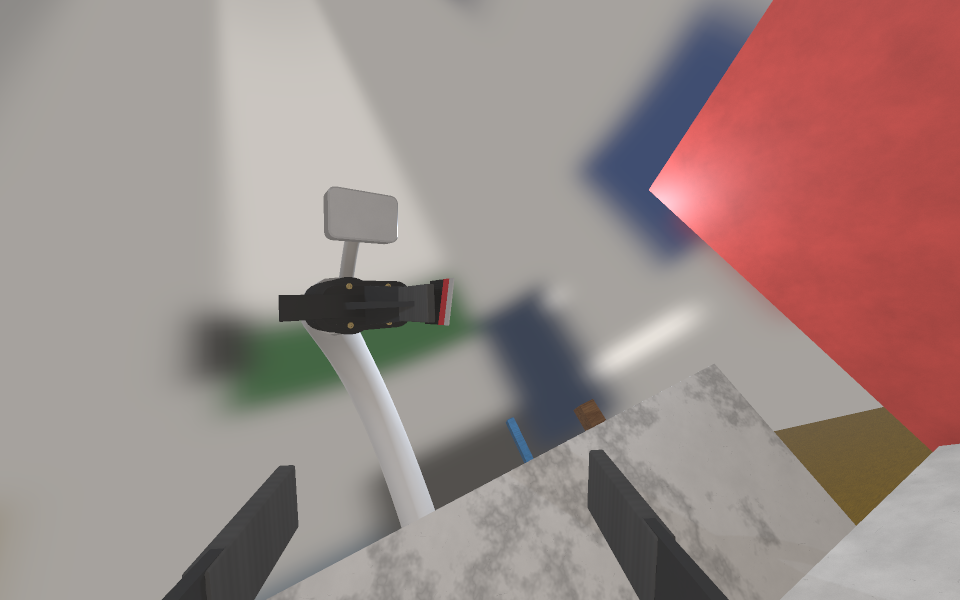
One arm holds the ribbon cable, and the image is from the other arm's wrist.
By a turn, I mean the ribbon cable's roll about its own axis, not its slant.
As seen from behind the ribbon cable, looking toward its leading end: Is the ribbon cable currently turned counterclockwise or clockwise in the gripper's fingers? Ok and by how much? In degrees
Counterclockwise, 10 degrees
